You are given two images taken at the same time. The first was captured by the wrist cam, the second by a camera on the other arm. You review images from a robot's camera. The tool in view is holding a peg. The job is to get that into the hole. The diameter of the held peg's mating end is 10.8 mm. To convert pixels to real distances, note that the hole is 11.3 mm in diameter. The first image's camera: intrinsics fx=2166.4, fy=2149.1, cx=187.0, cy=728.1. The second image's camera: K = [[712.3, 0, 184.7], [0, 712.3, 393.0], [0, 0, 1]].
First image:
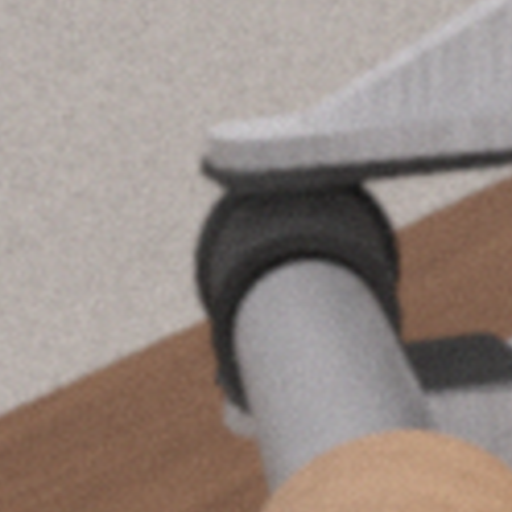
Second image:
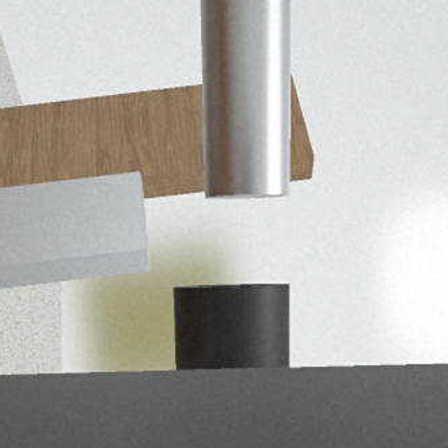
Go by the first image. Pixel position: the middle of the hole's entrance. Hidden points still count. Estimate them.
(306, 328)
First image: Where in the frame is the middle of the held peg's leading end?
(309, 335)
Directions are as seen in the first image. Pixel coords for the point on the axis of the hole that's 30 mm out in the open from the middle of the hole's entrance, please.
(323, 440)
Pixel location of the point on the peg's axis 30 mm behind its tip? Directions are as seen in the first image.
(353, 457)
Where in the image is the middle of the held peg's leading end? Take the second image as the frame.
(247, 196)
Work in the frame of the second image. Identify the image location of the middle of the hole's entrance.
(231, 285)
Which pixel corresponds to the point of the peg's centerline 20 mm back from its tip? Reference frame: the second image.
(245, 24)
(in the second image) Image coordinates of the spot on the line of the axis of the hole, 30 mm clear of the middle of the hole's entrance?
(226, 37)
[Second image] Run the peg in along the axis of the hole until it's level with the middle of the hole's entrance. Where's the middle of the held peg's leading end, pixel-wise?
(248, 285)
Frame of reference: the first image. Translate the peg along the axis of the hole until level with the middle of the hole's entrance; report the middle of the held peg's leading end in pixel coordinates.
(303, 300)
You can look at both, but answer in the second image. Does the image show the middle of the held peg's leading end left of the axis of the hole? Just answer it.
no
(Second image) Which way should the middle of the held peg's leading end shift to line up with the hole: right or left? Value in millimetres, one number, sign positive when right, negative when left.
-2
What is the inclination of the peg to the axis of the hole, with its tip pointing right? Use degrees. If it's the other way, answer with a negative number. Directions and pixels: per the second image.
0
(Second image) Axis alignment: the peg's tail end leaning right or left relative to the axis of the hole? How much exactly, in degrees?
0 degrees
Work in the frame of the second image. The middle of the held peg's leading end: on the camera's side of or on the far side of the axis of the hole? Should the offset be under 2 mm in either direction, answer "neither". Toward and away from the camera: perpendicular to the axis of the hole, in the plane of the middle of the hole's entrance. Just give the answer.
neither
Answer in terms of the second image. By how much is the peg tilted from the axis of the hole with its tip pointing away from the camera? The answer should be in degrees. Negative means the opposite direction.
3
